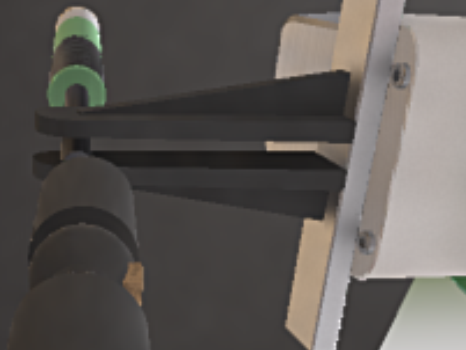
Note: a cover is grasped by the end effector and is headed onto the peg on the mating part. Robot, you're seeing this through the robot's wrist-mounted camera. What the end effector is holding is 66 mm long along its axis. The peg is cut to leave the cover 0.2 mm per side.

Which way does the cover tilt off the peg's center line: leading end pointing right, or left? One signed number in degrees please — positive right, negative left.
1
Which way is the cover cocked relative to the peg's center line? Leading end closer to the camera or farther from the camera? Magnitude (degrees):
1° farther
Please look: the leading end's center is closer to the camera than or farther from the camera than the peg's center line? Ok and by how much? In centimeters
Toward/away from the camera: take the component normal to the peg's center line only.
0.3 cm closer
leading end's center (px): (86, 201)
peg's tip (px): (76, 166)
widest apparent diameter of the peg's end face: 31 px
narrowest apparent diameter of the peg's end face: 30 px
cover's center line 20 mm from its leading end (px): (83, 249)
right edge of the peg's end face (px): (91, 166)
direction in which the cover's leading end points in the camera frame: [0.01, -0.42, 0.91]
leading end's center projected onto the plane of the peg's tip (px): (85, 148)
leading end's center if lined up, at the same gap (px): (75, 222)
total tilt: 1°
